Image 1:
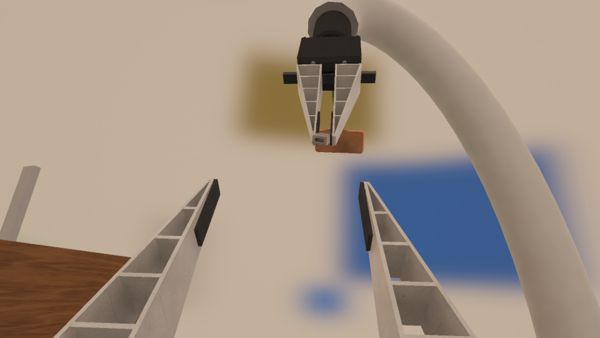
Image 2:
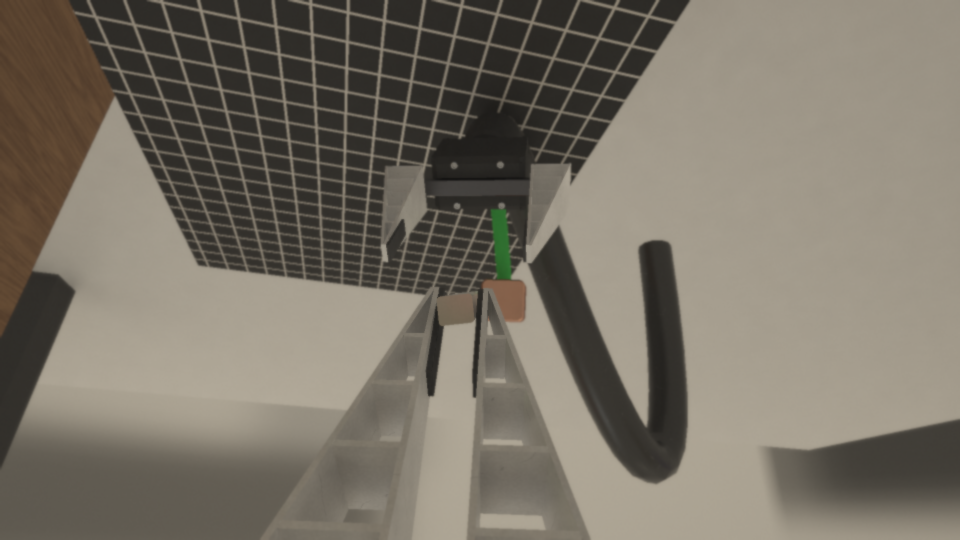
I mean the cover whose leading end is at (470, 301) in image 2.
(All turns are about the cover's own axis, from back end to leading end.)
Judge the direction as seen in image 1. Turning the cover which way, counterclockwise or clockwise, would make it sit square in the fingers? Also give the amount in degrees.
counterclockwise, 7°

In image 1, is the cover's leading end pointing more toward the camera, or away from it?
toward

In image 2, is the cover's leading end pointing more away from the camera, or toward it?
away
